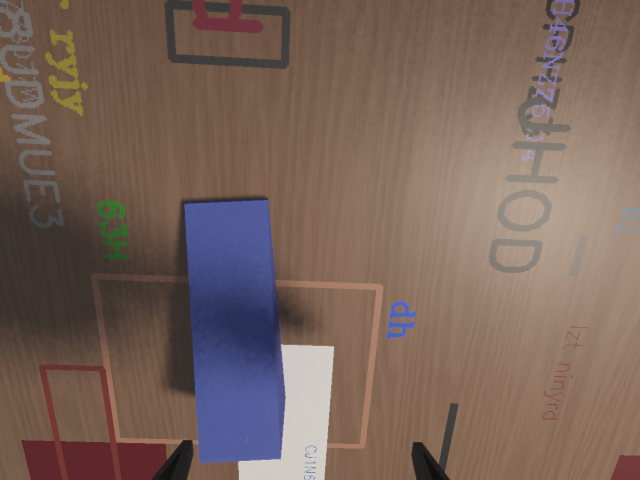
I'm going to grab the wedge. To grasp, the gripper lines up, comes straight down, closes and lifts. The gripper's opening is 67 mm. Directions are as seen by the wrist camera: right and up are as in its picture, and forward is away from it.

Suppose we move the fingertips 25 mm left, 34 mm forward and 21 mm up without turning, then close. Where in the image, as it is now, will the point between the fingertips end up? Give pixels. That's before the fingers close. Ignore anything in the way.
[240, 350]

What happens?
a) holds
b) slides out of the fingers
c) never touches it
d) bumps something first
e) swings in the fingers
a

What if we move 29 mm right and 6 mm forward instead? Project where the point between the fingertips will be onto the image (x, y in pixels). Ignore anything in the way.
[393, 439]
